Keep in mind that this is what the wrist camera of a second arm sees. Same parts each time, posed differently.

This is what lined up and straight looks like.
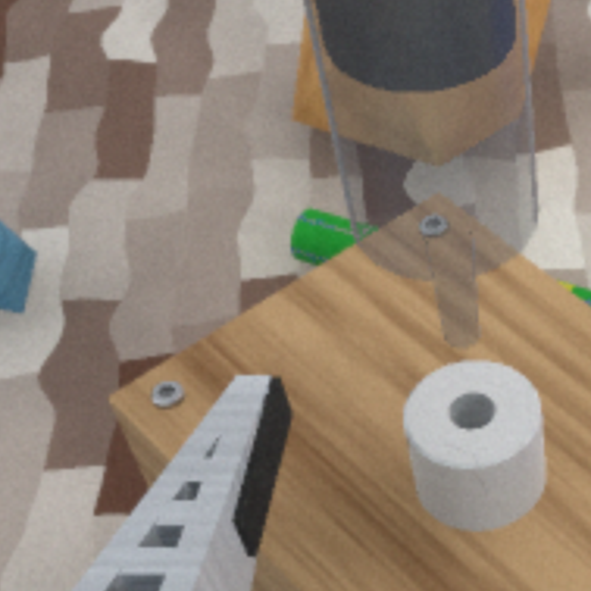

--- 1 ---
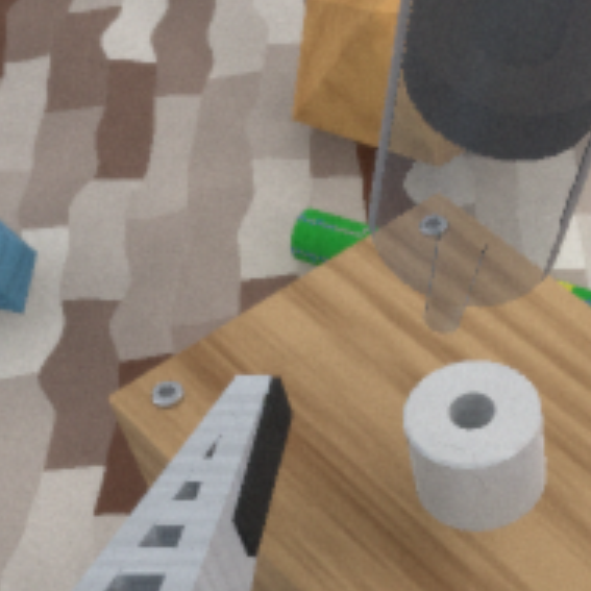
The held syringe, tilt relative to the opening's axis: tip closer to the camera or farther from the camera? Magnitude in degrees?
farther, 14°

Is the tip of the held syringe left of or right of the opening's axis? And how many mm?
left, 2 mm

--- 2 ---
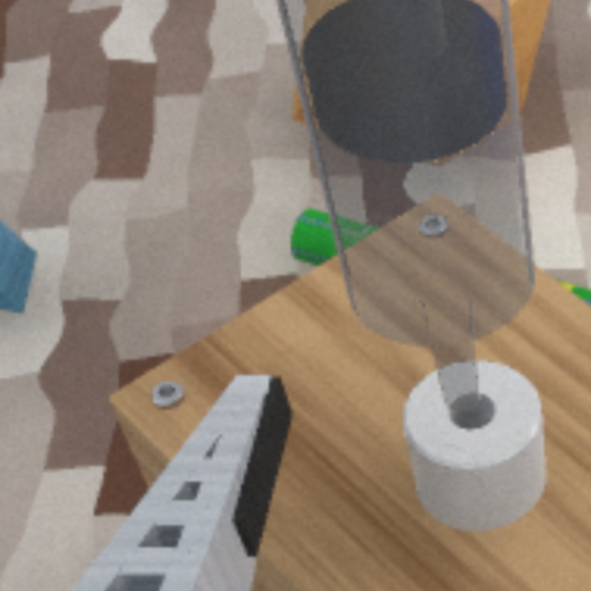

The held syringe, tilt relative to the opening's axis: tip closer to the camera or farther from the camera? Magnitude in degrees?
closer, 2°

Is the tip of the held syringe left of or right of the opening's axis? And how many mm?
left, 1 mm

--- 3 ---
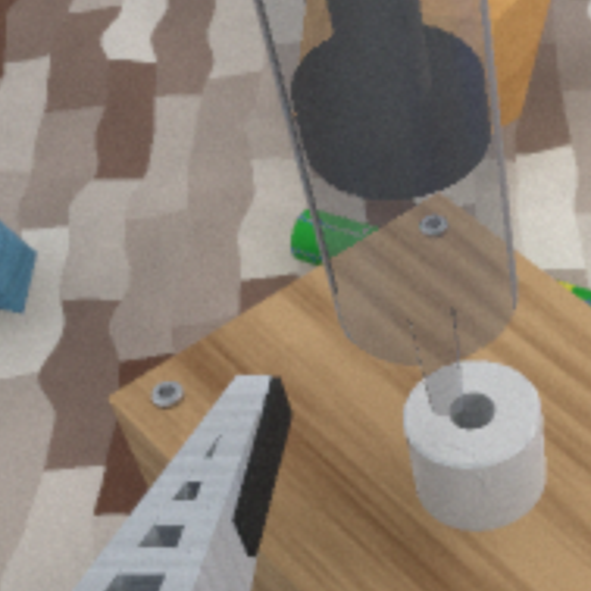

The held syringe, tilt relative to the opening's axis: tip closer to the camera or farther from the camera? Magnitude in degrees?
farther, 1°

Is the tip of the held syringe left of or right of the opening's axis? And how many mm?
left, 3 mm

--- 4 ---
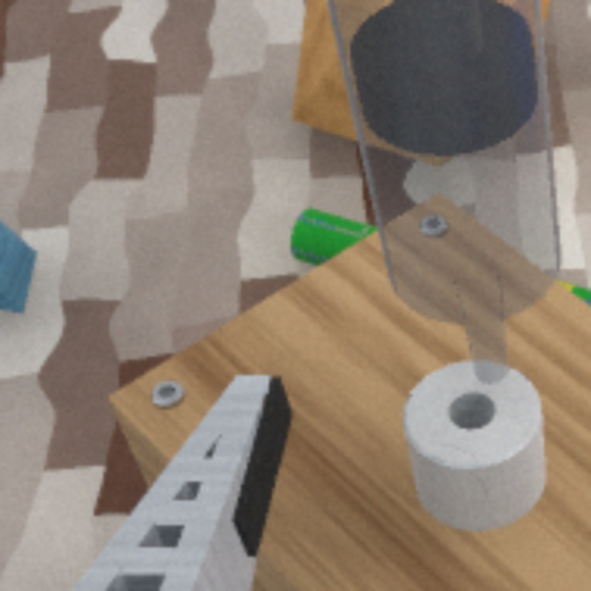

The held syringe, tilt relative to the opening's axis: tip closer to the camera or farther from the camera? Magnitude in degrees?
closer, 1°

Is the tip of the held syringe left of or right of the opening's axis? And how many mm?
right, 3 mm

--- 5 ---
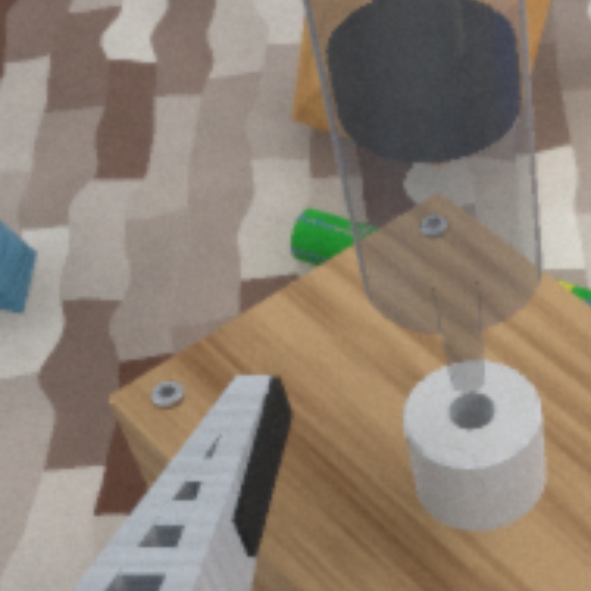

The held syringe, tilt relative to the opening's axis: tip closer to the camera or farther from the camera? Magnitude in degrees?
0°

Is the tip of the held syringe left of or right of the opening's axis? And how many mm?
0 mm

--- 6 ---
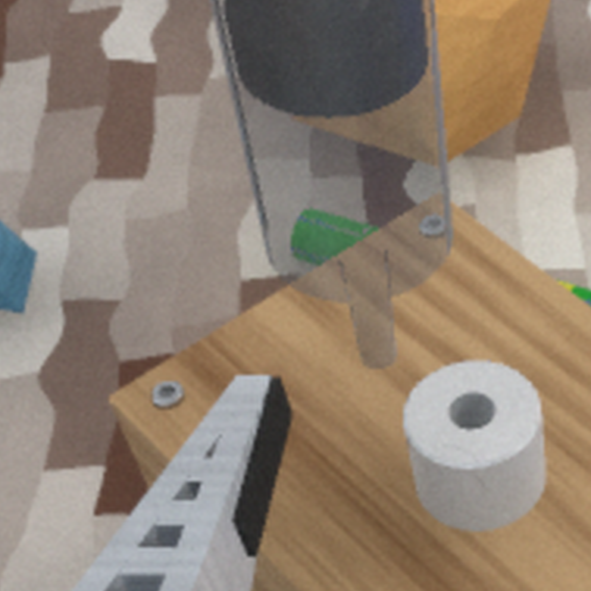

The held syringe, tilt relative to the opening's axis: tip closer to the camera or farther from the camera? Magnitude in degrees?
0°

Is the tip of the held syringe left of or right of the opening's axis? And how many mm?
left, 9 mm

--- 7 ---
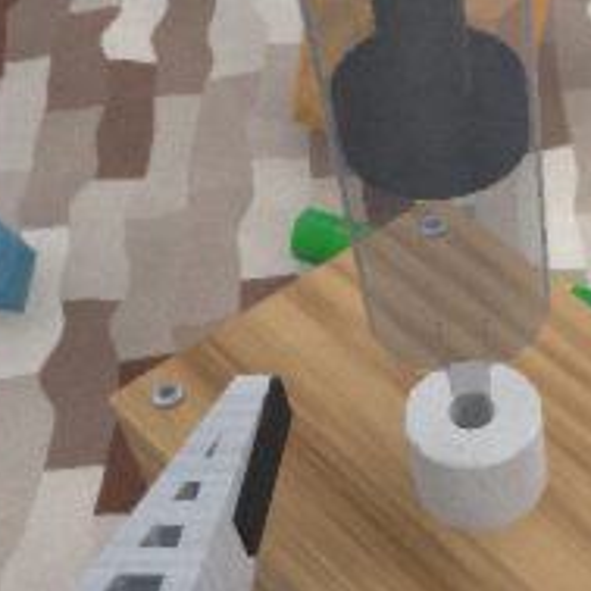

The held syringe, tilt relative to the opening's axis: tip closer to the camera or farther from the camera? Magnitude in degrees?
0°

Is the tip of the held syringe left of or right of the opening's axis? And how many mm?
0 mm
